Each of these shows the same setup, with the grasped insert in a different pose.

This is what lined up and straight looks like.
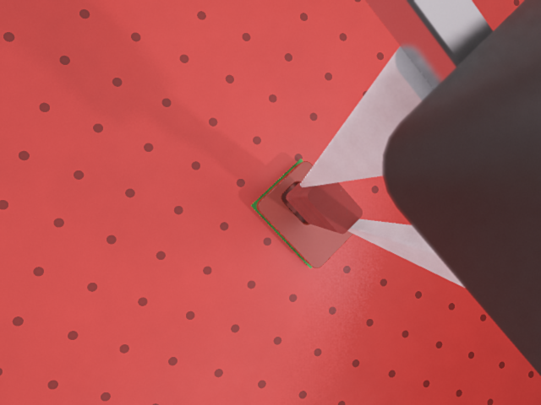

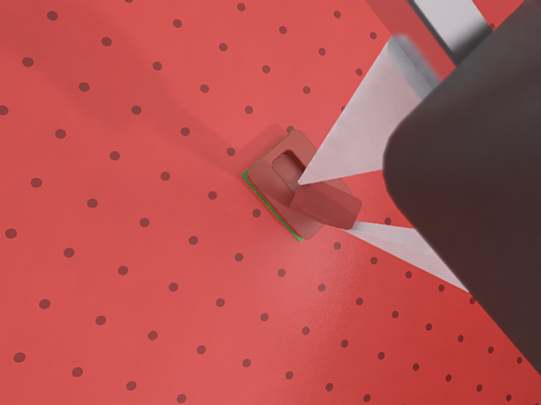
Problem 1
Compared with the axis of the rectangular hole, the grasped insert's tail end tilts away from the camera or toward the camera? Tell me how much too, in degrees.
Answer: Toward, 9°
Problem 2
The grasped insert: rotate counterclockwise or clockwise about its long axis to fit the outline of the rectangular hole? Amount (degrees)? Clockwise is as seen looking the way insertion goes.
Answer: Clockwise, 23°
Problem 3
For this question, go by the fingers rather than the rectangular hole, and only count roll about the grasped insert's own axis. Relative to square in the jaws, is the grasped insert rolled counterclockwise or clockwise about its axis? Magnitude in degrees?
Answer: Counterclockwise, 22°
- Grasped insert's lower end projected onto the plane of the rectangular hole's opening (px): (308, 205)

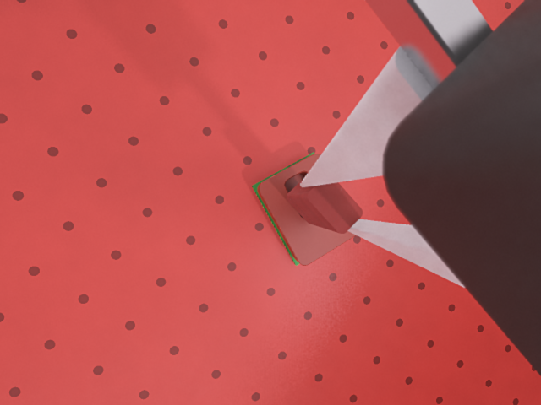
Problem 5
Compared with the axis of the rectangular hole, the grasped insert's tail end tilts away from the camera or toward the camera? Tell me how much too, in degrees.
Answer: 0°
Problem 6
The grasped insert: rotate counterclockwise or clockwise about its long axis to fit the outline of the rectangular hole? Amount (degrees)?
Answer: Clockwise, 15°
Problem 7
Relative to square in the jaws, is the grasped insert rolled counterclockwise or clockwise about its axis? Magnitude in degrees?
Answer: 0°
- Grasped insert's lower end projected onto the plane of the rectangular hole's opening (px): (305, 203)

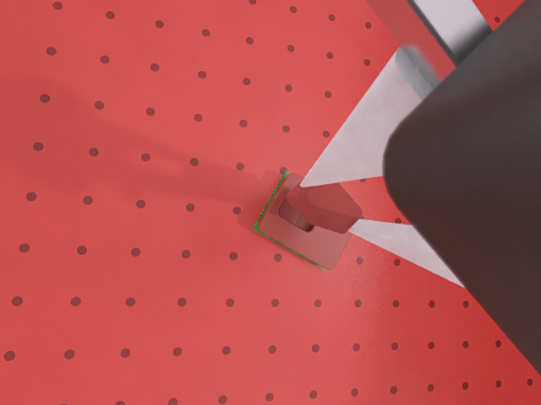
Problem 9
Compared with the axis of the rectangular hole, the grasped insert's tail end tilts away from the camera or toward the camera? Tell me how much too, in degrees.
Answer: Toward, 1°
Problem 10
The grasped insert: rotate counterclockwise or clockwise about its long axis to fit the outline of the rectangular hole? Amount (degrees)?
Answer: Counterclockwise, 16°
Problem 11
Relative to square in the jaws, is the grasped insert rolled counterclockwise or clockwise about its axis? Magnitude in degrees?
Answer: 0°
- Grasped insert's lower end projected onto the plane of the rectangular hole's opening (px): (299, 204)

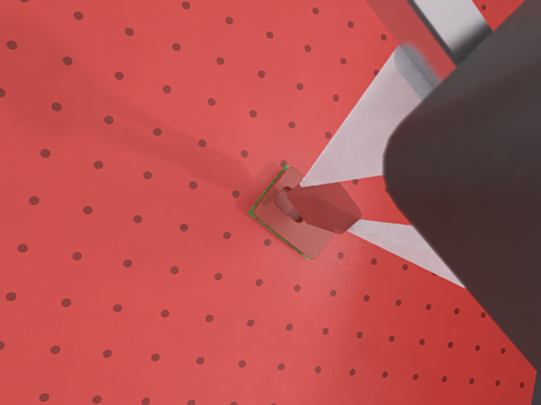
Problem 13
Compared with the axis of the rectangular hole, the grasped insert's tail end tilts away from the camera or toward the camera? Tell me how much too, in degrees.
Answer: Toward, 2°
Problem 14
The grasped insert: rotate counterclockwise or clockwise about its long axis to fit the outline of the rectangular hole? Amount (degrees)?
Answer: Counterclockwise, 14°
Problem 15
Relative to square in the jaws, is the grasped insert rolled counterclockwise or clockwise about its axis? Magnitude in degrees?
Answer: Clockwise, 5°
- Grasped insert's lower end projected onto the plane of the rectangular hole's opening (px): (293, 202)

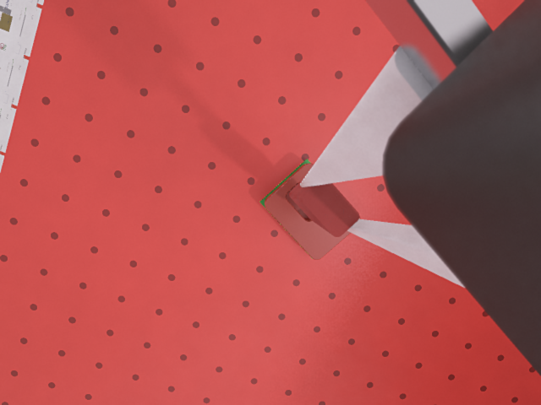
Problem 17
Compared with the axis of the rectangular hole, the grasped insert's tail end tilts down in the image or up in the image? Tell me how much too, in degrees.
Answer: Up, 1°
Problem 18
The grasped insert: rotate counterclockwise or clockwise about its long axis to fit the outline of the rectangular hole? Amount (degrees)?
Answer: 0°
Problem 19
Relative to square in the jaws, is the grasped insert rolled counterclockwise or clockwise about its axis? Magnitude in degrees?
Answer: 0°
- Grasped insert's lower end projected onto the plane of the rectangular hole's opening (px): (303, 197)

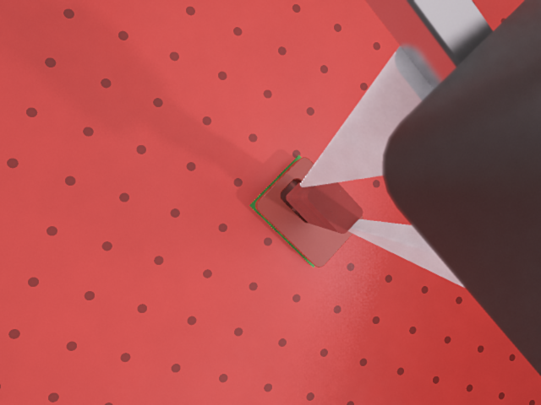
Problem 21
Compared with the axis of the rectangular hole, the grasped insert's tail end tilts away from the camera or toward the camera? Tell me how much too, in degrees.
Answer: 0°
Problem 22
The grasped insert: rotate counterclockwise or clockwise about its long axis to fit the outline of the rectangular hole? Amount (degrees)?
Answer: Counterclockwise, 1°
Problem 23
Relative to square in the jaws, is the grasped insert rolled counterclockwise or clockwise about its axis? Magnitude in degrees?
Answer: Counterclockwise, 1°
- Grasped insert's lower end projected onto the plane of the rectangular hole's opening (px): (304, 203)

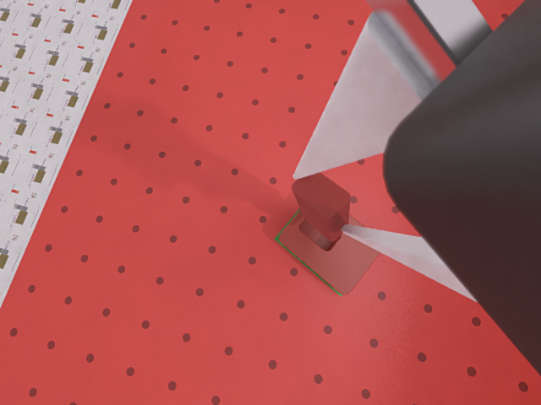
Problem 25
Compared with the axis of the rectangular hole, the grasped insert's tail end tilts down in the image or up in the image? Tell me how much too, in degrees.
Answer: Up, 14°
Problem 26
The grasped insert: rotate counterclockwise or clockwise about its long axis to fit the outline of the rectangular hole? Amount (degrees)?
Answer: Counterclockwise, 6°
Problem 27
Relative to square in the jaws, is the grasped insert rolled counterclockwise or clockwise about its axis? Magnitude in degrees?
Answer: 0°
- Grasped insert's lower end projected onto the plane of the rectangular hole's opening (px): (319, 223)
